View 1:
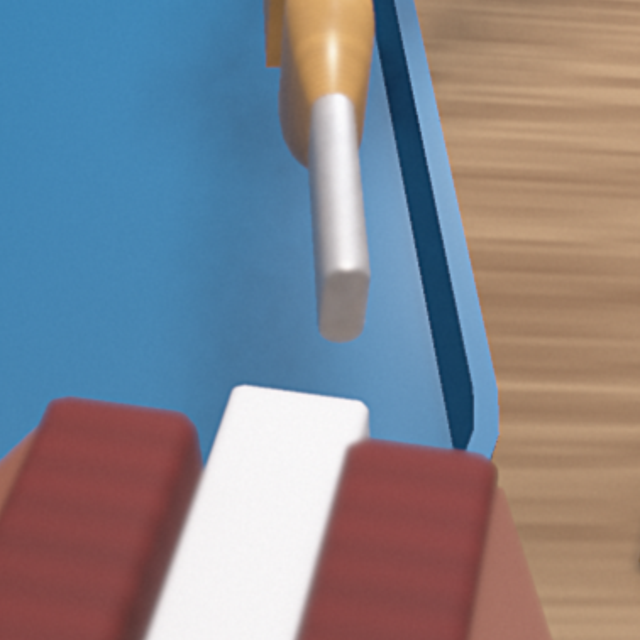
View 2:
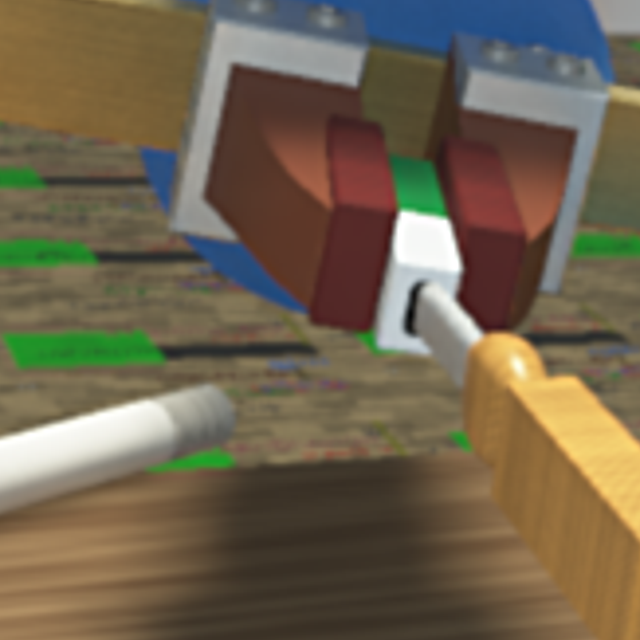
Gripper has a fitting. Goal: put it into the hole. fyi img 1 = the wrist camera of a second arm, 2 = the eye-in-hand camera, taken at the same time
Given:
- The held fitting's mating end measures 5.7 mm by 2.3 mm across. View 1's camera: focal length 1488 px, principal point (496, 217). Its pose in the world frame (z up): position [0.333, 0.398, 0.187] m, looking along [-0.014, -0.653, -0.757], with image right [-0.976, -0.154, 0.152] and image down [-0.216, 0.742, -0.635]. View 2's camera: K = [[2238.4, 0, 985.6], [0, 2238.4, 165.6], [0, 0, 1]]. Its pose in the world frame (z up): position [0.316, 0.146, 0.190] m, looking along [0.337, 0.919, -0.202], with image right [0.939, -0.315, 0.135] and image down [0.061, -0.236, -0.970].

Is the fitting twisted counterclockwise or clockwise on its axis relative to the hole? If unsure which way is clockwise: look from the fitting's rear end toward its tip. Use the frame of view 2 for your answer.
counterclockwise
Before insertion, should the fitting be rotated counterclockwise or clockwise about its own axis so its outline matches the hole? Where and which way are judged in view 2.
clockwise
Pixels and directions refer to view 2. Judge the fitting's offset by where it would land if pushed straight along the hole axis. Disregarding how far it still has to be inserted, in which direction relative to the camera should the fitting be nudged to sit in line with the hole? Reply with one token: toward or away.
away
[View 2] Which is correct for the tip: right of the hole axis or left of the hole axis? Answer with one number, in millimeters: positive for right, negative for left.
0.8
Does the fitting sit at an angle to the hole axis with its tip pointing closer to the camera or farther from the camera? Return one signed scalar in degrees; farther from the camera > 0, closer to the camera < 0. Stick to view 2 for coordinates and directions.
-8
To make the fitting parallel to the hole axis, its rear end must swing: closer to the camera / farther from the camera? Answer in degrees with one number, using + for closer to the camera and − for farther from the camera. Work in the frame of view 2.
8
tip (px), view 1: (344, 305)
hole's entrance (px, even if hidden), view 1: (307, 452)
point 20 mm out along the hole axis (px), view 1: (388, 171)
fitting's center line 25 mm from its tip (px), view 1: (320, 12)
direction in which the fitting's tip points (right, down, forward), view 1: [0.13, 0.69, -0.72]
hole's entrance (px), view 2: (419, 308)
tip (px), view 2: (427, 309)
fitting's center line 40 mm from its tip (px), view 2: (596, 513)
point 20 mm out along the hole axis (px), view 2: (436, 389)
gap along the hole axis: 7.1 mm
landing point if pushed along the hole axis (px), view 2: (422, 283)
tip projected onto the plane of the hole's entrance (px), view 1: (311, 418)
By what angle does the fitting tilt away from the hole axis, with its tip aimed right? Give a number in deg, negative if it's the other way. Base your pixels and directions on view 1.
15
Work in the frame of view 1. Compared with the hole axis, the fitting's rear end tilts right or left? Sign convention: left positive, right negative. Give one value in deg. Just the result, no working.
15
